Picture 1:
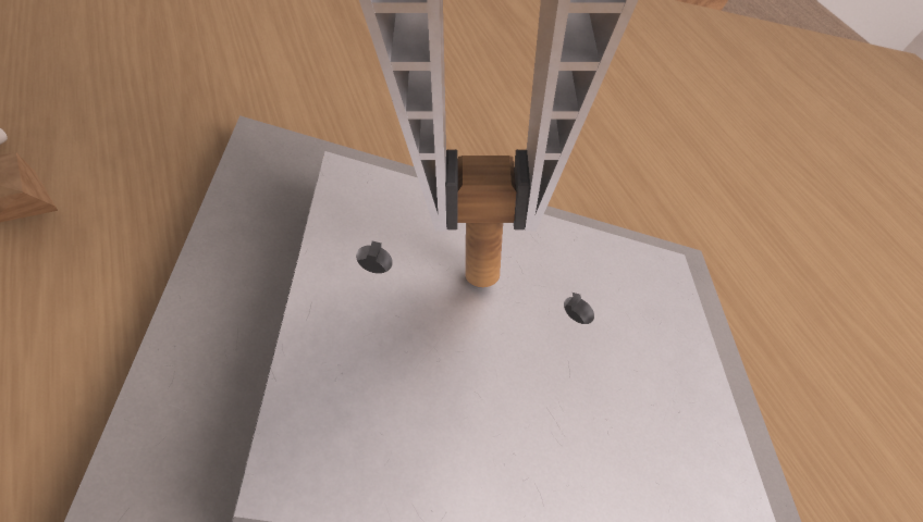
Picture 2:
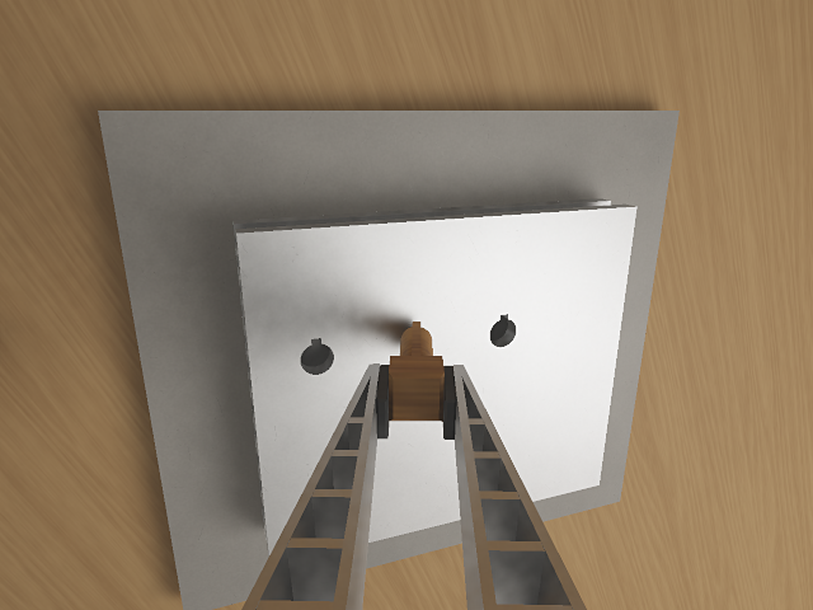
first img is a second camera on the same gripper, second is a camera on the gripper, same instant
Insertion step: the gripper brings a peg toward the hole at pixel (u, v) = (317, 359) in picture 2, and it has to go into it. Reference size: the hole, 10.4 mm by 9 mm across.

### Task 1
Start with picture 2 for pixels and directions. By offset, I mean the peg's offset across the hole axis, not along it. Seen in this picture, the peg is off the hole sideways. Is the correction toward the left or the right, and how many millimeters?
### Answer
Toward the left, 27 mm
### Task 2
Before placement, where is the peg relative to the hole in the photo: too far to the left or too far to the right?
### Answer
It's too far to the right.
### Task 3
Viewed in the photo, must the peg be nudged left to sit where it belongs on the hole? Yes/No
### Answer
Yes
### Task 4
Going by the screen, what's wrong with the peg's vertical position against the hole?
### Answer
It's high
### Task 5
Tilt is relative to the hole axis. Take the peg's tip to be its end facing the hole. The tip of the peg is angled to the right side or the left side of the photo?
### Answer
It is angled to the right side.
